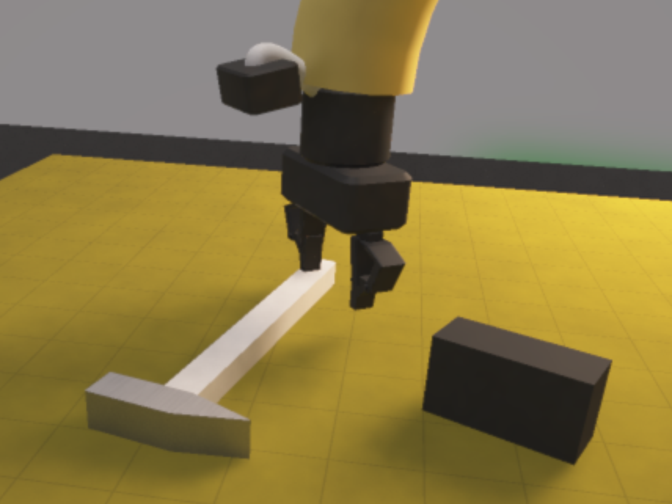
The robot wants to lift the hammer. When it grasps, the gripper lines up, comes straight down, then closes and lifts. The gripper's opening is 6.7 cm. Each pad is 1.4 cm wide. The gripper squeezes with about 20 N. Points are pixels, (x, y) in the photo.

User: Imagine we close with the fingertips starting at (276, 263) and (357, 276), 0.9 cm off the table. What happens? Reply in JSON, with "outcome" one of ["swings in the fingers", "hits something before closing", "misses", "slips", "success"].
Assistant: {"outcome": "swings in the fingers"}
